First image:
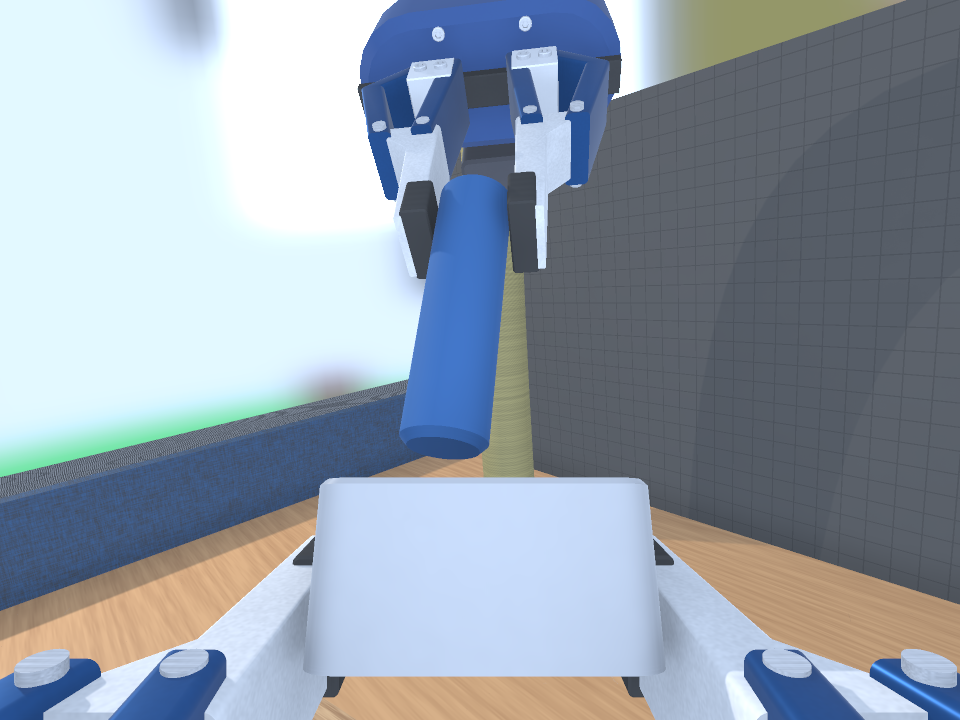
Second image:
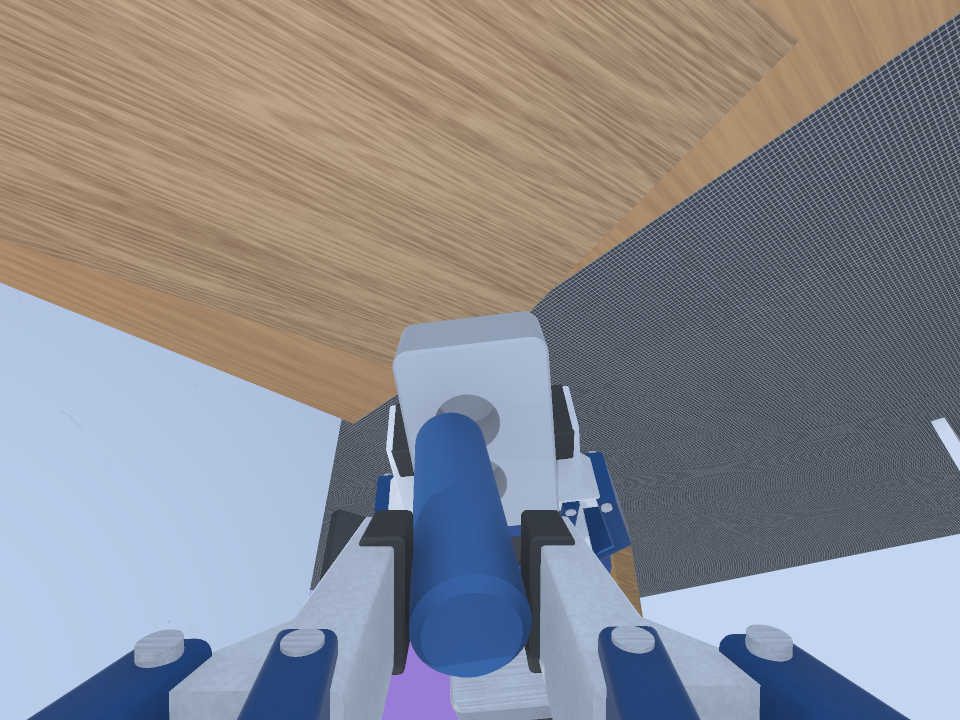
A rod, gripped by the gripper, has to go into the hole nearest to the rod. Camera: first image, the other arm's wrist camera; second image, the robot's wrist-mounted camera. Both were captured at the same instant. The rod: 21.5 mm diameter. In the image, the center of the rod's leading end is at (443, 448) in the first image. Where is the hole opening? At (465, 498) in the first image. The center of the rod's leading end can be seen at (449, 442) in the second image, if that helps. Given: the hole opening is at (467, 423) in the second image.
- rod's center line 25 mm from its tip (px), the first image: (455, 354)
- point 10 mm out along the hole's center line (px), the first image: (466, 453)
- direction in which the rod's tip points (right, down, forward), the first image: [-0.10, 0.89, -0.44]
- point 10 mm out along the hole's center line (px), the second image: (467, 440)
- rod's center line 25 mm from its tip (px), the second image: (454, 481)
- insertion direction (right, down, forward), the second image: [-0.02, -0.41, 0.91]
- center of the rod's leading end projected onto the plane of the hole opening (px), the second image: (450, 423)
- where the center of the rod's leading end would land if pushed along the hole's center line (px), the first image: (441, 498)
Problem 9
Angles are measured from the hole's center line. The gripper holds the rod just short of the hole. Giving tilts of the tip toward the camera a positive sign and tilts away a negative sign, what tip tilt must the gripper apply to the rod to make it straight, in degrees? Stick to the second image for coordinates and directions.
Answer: +9°
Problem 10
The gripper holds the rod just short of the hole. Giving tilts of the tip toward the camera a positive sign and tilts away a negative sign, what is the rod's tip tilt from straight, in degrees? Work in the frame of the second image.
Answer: -9°
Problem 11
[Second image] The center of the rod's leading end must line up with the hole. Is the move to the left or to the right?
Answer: right
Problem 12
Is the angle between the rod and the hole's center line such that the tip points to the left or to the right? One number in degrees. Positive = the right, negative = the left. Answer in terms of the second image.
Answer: -4
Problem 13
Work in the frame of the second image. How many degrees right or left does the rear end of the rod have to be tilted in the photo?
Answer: 4° left.
